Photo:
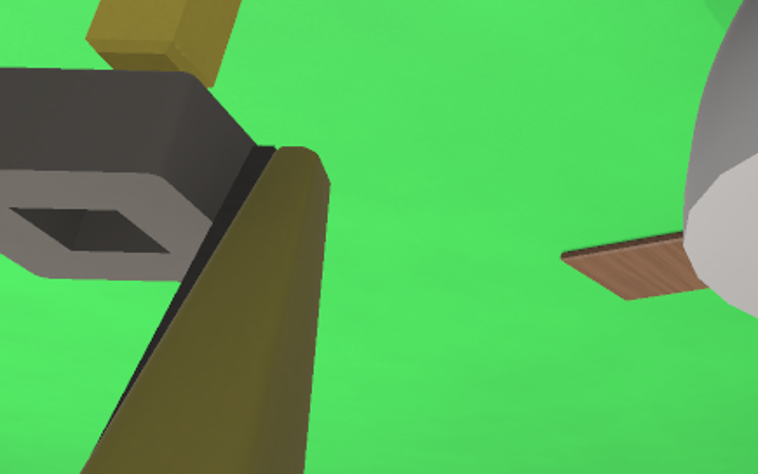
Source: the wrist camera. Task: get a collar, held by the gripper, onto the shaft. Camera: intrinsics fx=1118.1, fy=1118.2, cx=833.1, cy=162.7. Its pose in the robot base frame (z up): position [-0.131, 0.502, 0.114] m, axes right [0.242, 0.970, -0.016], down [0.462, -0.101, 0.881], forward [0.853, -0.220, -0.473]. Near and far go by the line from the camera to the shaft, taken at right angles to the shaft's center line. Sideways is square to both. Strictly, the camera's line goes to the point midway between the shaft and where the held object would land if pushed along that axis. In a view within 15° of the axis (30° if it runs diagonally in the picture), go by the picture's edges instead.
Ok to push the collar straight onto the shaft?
Yes. It's lined up and straight, so push it straight on.

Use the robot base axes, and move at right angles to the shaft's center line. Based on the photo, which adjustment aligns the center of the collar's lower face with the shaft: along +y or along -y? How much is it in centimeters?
0.03 cm -y

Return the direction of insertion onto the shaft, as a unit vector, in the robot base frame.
[0.00, 0.00, -1.00]

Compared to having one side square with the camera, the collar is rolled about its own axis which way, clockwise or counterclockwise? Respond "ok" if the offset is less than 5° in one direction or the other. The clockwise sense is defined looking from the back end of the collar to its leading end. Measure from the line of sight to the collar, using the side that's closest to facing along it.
Counterclockwise

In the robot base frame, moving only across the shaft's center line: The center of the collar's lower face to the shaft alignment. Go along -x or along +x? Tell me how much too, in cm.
0.00 cm

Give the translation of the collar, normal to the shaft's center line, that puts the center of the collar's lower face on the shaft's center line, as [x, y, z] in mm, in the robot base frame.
[0.0, -0.3, 0.0]
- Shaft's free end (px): [148, 71]
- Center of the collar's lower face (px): [127, 135]
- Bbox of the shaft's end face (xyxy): [96, 52, 197, 90]
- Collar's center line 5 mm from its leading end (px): [110, 184]
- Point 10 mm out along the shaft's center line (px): [114, 164]
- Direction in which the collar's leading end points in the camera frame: [0.02, -0.88, 0.47]
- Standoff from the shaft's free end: 0.70 cm
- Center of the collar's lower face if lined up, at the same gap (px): [125, 135]
